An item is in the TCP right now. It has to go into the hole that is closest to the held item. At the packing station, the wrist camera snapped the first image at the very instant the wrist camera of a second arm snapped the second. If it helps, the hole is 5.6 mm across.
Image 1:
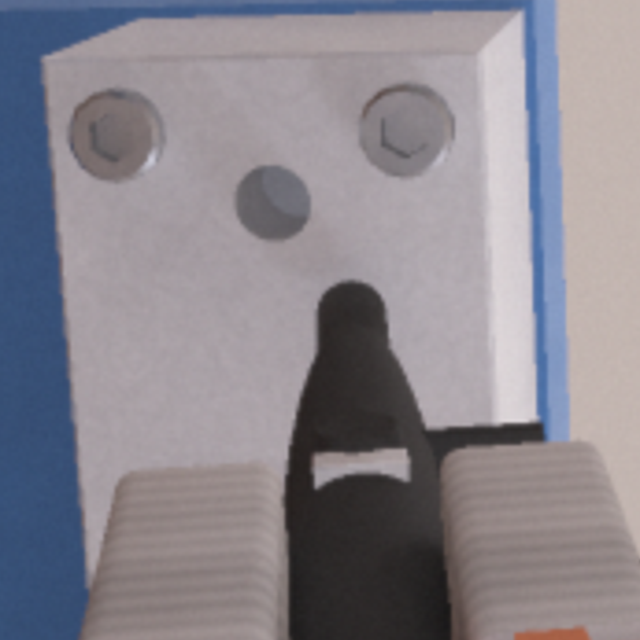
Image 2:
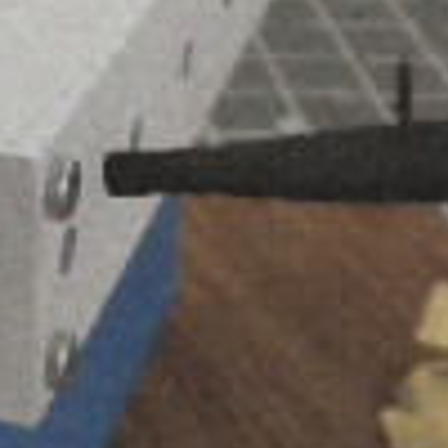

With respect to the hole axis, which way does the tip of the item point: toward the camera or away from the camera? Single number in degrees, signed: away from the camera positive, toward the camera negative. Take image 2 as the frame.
3

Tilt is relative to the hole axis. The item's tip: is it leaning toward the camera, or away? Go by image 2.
away

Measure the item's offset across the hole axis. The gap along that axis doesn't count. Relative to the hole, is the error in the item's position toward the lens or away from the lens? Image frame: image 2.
Away from the lens

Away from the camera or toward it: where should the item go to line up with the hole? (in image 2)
Toward it

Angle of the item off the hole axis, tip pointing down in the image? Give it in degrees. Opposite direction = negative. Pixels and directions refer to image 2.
11

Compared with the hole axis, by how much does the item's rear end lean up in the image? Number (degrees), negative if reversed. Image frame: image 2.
11

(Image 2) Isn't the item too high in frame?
Yes

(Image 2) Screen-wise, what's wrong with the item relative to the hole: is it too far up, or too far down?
It's too far up on the screen.
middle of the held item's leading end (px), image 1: (351, 312)
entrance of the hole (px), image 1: (272, 203)
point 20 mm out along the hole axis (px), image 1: (203, 264)
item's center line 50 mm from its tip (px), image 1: (368, 596)
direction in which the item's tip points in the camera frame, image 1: [-0.11, -0.27, 0.96]
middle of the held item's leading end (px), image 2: (109, 174)
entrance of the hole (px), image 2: (68, 249)
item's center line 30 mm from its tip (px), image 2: (382, 164)
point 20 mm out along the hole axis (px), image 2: (249, 282)
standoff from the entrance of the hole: 2.2 mm
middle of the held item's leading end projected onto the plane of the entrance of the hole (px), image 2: (89, 171)
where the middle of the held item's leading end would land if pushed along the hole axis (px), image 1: (357, 305)
